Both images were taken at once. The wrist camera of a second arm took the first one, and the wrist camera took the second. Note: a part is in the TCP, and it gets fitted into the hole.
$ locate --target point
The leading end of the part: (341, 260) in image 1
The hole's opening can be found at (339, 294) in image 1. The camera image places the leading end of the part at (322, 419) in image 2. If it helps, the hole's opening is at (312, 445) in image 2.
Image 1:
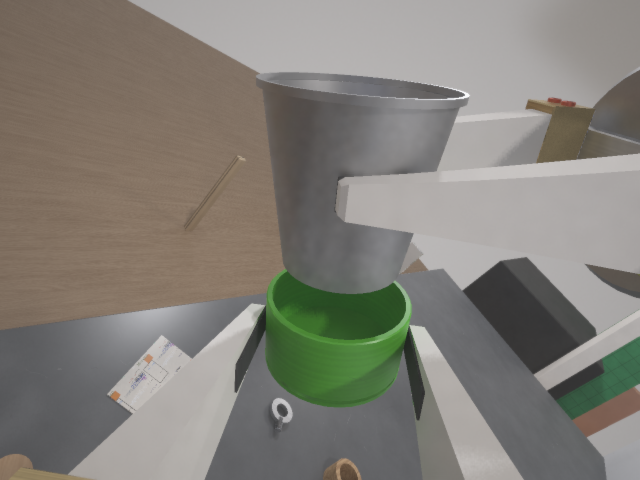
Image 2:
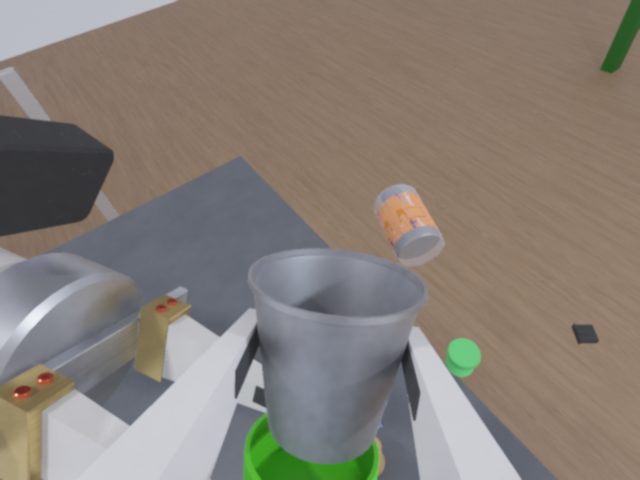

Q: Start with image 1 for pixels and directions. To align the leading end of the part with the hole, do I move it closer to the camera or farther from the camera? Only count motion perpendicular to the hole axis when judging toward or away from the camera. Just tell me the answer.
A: closer
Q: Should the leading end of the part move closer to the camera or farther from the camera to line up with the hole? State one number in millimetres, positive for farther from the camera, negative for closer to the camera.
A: -2.5
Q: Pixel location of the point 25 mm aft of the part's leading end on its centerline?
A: (349, 189)
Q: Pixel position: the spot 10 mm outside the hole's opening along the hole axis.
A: (342, 269)
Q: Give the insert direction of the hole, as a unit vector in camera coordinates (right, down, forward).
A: [-0.08, 0.89, 0.45]
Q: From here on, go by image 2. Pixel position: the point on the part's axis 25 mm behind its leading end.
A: (328, 358)
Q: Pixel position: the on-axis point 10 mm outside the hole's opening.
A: (314, 423)
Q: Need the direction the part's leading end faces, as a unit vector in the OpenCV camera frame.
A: [-0.09, 0.96, 0.28]
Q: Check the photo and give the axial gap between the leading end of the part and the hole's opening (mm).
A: 12.0
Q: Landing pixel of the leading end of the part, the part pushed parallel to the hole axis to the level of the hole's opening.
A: (319, 446)
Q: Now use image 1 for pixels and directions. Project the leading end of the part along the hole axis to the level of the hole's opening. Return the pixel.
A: (337, 290)
